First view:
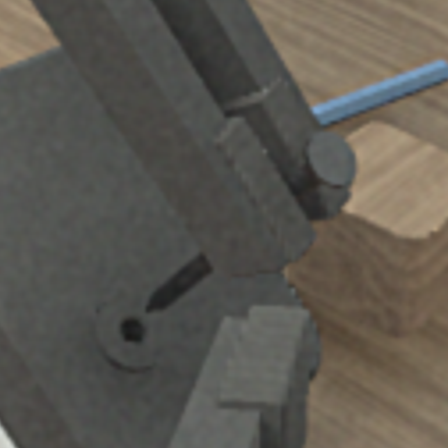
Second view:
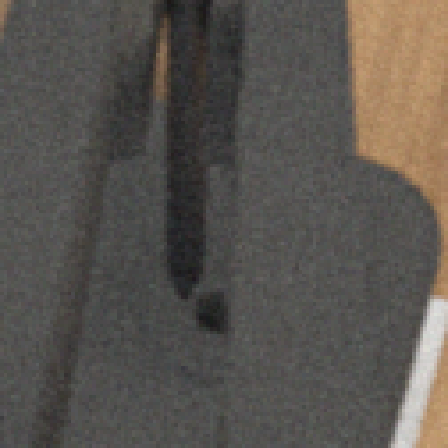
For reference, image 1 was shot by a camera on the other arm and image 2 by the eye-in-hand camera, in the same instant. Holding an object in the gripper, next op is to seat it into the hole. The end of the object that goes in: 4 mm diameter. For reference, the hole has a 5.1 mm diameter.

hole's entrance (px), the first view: [134, 330]
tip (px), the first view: [146, 311]
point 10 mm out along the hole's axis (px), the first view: [155, 313]
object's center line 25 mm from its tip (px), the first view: [204, 263]
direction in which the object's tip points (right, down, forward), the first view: [-0.56, 0.27, 0.78]
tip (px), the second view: [184, 300]
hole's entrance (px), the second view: [218, 308]
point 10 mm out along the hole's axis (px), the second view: [223, 253]
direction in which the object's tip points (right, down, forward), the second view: [-0.01, 0.69, 0.72]
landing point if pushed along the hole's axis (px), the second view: [183, 313]
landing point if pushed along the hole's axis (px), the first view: [141, 314]
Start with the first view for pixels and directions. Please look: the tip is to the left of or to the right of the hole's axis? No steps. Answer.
right
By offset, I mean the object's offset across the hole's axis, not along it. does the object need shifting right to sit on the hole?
no
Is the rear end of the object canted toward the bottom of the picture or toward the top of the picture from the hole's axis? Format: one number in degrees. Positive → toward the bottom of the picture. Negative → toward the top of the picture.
-1
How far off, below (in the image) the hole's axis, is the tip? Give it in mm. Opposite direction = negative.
-3
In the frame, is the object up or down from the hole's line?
It's up from the line in the frame.
